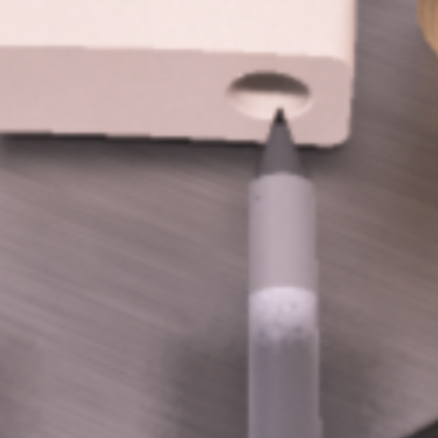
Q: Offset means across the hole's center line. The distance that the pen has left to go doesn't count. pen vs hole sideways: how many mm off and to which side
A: 1.7 mm, right
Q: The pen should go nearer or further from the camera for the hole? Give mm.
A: Further, 1.9 mm.
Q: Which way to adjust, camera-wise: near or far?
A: Far.
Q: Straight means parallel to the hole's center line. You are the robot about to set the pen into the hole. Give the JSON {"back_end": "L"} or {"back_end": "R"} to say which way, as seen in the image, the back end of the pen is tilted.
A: {"back_end": "R"}
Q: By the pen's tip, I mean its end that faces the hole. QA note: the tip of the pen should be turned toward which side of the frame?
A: Right
